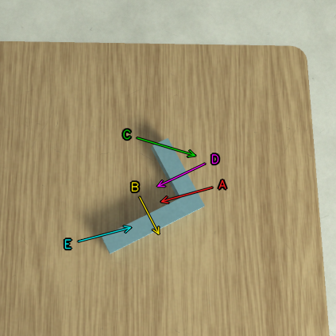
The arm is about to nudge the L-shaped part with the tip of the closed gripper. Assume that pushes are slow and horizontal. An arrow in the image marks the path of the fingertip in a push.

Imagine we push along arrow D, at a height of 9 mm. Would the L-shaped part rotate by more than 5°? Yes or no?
Yes
